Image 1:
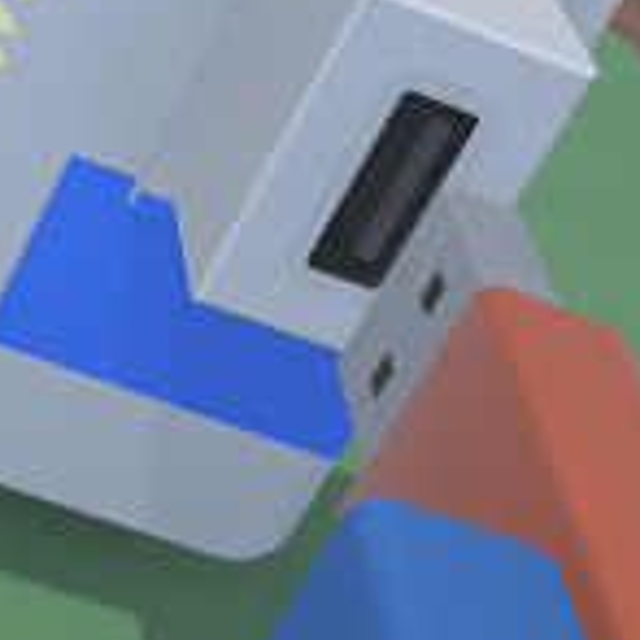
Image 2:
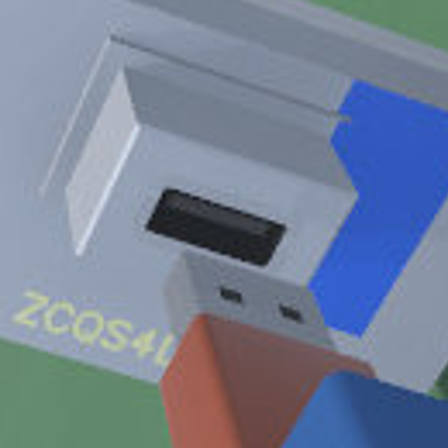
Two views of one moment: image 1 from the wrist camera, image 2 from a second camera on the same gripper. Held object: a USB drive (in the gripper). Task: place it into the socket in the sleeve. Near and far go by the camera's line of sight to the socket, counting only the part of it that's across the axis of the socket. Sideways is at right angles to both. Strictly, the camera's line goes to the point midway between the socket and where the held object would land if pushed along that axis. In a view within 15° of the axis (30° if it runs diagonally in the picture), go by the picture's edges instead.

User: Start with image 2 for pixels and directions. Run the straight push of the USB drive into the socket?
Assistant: Yes. It's lined up and straight, so push it straight in.

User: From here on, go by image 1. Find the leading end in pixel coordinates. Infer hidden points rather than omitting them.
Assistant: (425, 288)

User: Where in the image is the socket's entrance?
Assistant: (390, 192)

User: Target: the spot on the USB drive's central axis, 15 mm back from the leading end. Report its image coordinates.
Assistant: (487, 460)

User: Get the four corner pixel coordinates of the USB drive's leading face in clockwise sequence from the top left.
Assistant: (443, 181), (520, 210), (408, 390), (333, 363)

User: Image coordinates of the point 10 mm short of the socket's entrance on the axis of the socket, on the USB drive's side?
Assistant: (424, 286)

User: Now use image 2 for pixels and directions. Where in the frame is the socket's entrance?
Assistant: (216, 227)

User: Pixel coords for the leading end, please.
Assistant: (236, 289)

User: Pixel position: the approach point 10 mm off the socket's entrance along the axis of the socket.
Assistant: (236, 286)

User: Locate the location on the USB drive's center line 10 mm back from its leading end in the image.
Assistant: (259, 357)

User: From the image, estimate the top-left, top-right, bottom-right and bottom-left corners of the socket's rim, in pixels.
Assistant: (165, 185), (289, 226), (265, 268), (143, 229)

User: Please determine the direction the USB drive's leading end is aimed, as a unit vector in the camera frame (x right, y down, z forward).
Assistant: [-0.01, -0.50, 0.87]

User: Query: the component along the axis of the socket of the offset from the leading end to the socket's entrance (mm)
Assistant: 10.4 mm

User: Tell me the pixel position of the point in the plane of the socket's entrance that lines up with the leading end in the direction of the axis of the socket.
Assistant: (215, 228)

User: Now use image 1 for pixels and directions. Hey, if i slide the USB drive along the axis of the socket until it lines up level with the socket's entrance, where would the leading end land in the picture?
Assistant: (389, 191)
